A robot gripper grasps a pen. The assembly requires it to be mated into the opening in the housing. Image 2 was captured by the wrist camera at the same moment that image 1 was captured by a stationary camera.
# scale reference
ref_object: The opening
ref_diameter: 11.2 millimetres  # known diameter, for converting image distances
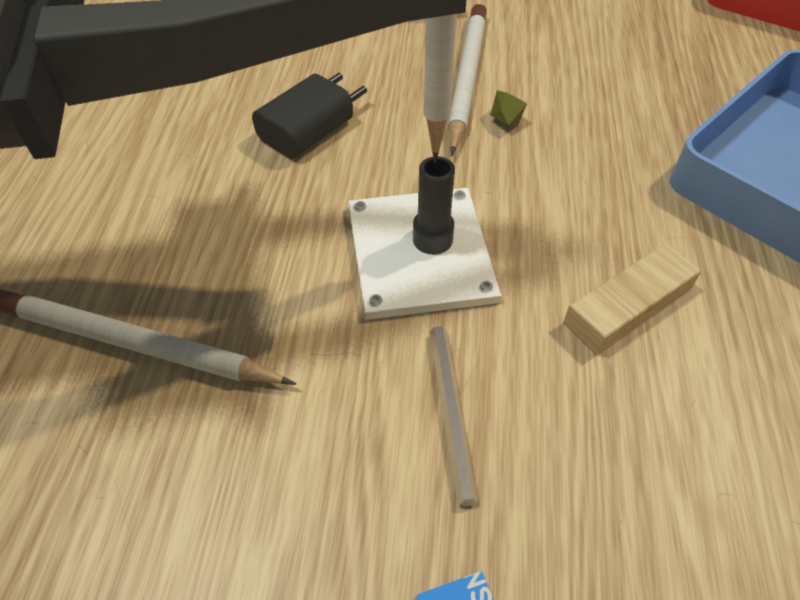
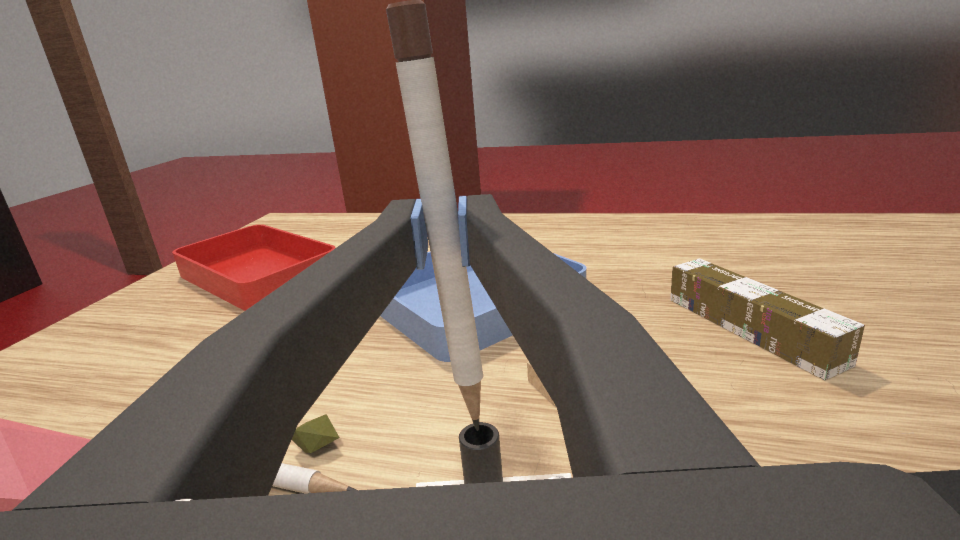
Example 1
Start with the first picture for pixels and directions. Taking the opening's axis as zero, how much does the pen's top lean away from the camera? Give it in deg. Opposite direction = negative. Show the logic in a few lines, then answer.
If it were straight, the pen would be seen about 49° from end-on
It's seen about 51° from end-on
Its top leans 51 - 49 = 2° away from the camera, so its leading end points towards the camera
Answer: +2
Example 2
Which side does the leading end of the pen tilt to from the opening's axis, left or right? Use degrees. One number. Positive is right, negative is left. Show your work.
Leading end at [435, 161]
50 mm back along its center line: [439, 50]
If it were straight, that would be at [441, 54]
The difference has a component of 1.8 px left
At about 2.81 px/mm, that's 1.8 / 2.81 = 0.6 mm
Its top leans asin(0.6 / 50) = 1° that way, so its leading end points right
Answer: +1
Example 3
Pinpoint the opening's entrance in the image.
[437, 167]
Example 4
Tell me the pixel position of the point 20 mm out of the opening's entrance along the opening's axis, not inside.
[439, 129]
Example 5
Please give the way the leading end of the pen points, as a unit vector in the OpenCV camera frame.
[0.01, 0.64, 0.77]
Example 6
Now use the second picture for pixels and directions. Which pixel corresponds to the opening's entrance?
[478, 434]
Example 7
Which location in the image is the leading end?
[477, 429]
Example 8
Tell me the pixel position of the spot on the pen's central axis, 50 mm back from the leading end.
[457, 311]
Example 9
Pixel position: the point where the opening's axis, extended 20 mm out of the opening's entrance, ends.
[474, 390]
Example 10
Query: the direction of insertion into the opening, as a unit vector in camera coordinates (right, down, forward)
[0.08, 0.92, 0.39]
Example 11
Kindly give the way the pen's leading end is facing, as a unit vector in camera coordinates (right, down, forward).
[0.13, 0.91, 0.39]
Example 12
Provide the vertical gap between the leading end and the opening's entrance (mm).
3.2 mm
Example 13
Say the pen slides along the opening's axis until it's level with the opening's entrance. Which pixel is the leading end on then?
[478, 436]
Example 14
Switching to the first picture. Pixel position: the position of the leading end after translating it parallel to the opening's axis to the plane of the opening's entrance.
[434, 167]
